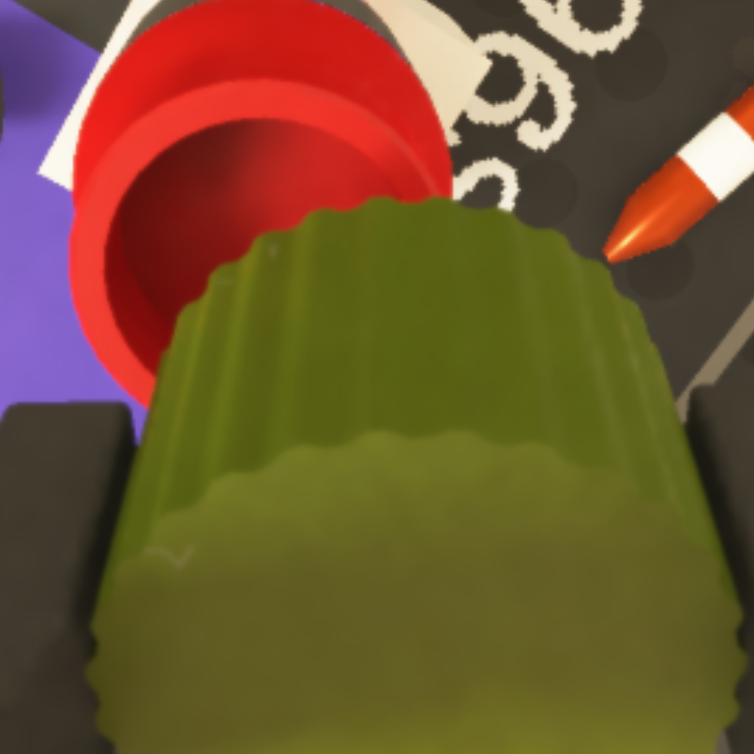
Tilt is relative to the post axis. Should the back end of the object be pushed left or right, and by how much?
Right, 6°

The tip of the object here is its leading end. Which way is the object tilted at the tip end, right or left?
Right

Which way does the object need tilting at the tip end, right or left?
Left

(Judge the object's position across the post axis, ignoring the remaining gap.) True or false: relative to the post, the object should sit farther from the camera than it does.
False

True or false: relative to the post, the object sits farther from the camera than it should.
True

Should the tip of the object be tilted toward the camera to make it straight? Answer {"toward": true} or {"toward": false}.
{"toward": false}

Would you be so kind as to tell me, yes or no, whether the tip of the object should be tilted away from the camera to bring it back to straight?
Yes

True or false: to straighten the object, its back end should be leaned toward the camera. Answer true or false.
true

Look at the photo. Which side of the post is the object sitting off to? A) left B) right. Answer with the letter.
B
